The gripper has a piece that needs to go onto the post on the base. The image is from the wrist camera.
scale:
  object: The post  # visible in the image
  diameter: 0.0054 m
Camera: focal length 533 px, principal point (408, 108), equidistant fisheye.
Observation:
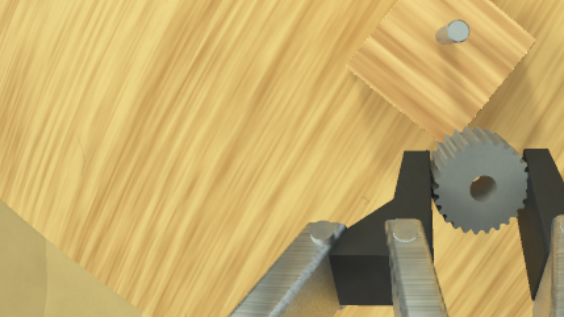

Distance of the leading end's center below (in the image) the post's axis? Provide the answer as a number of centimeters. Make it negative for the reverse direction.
3.17
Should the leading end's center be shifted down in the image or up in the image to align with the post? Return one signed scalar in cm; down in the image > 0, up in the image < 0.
-3.17
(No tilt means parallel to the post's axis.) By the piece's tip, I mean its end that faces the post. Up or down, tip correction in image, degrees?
Down 5.6°
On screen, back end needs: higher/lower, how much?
Higher, 5.6°
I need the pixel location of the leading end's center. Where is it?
(470, 170)
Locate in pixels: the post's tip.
(458, 31)
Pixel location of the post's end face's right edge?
(470, 31)
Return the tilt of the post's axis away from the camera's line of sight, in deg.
6.0°
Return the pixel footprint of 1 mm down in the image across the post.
4.4
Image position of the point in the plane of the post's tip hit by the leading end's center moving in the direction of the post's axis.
(468, 167)
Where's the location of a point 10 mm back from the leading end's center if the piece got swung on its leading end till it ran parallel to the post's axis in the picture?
(475, 181)
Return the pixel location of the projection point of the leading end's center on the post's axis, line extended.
(459, 30)
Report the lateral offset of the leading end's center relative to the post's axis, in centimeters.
3.18 cm
